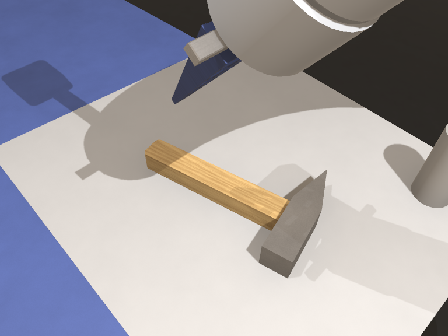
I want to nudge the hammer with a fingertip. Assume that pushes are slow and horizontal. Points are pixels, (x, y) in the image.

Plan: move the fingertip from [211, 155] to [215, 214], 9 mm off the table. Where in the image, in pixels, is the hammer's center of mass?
[289, 221]

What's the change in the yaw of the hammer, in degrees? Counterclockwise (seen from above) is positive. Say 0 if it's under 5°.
39
